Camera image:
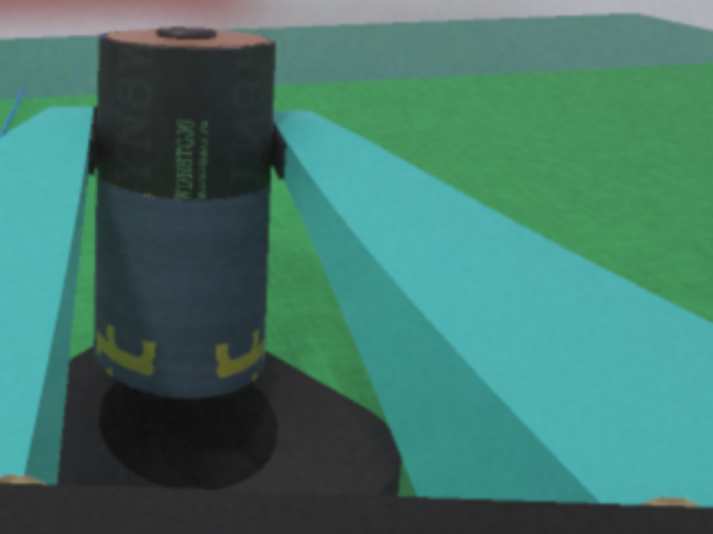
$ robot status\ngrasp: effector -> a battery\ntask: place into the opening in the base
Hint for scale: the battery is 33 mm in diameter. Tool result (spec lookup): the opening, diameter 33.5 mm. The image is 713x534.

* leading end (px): [178, 349]
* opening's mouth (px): [187, 416]
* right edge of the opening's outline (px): [277, 423]
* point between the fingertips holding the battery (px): [179, 123]
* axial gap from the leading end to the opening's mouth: 0.99 cm
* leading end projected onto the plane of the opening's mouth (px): [177, 393]
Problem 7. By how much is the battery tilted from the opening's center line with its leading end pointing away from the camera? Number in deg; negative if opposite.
-7
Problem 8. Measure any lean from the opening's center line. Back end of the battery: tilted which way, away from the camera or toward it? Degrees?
Away from the camera, 7°
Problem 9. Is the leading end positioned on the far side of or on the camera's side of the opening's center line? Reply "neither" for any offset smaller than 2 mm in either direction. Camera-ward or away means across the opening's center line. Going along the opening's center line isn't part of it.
far side
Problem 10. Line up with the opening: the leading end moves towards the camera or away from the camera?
towards
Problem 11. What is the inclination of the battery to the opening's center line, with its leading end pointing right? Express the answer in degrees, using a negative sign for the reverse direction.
-1
